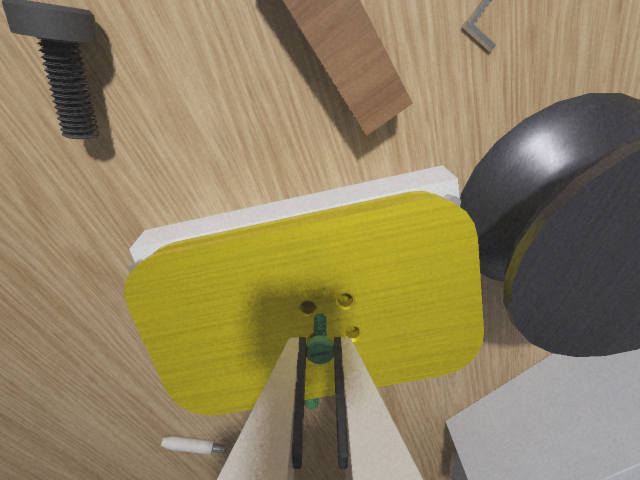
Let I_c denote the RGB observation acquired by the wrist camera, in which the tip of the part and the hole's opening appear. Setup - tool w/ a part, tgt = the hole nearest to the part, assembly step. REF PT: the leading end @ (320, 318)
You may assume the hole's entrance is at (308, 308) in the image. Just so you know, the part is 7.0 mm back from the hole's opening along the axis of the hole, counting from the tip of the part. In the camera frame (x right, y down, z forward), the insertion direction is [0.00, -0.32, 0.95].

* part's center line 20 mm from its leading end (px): (319, 353)
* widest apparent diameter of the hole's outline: 15 px
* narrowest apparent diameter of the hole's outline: 13 px
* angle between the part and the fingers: 12.3 degrees
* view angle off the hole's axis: 30.5 degrees
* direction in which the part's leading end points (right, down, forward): [0.01, -0.36, 0.93]
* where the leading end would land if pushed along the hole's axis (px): (320, 309)
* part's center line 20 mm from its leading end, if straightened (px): (320, 351)

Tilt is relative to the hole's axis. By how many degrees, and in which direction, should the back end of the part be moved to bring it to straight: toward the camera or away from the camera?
2.9°, toward the camera

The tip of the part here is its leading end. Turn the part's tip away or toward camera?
away
